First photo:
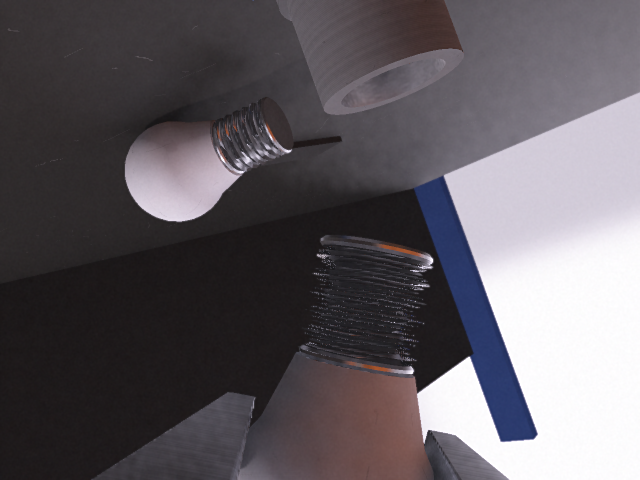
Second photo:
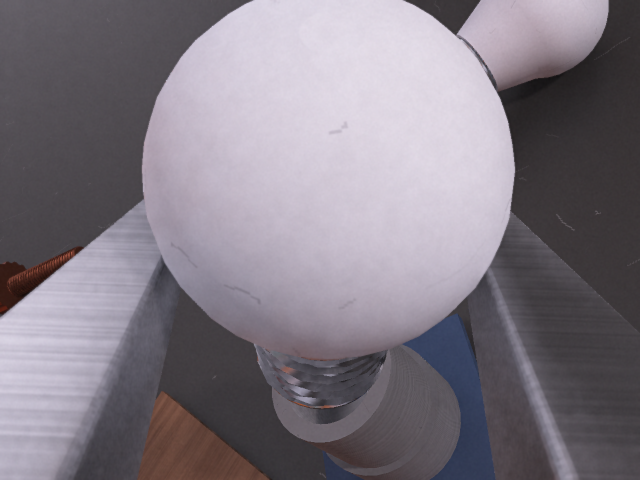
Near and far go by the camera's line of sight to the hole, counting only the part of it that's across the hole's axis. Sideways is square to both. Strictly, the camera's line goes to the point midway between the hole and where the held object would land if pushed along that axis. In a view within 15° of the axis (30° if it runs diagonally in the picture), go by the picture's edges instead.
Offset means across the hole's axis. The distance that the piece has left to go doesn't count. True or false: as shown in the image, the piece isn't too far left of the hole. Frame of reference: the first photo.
False
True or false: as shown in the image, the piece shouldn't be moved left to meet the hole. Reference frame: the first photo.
True
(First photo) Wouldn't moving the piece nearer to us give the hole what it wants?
No
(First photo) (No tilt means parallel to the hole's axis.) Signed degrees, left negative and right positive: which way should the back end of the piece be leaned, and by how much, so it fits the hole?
+30°
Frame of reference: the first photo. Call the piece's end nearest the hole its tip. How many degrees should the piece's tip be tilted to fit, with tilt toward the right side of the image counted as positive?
-30°
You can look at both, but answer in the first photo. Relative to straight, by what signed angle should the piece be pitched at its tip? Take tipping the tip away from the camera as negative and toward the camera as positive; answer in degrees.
+8°
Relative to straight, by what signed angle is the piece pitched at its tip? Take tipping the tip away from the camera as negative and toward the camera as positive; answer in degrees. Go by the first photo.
-8°
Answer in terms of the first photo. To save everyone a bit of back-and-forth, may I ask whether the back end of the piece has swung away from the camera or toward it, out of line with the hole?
Toward
